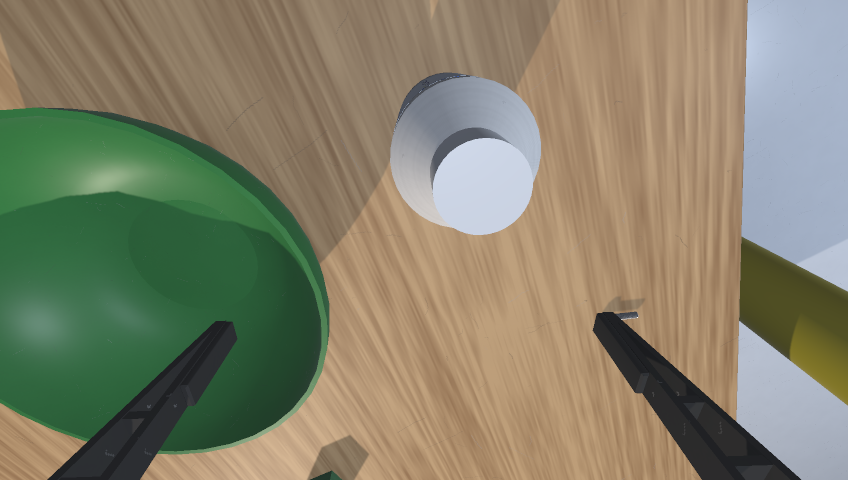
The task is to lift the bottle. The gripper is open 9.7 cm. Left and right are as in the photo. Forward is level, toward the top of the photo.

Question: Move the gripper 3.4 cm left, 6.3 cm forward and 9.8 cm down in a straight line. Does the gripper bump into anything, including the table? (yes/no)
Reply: yes
